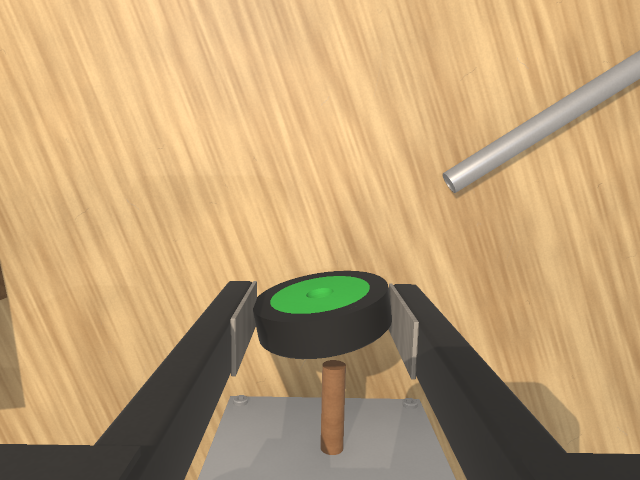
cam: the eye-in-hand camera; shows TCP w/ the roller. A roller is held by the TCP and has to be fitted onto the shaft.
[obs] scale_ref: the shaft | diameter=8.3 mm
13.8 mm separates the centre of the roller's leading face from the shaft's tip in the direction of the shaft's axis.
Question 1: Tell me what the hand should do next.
Tilt the roller's tail end 10° right and 5° farther from the camera, pivoting on its leading end. Move the roller 3 mm right. Then slide it straight on.

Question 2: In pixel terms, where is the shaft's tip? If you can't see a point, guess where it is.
(334, 364)

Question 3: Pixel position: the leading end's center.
(325, 326)

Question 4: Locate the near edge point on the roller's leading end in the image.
(324, 359)

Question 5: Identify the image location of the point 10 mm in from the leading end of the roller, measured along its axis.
(320, 299)

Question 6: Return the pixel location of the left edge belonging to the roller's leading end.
(260, 335)

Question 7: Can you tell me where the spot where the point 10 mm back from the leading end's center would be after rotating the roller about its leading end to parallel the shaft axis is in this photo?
(326, 298)

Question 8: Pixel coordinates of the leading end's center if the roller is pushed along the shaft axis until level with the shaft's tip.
(324, 364)

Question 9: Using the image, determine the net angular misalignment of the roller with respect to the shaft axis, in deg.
11°
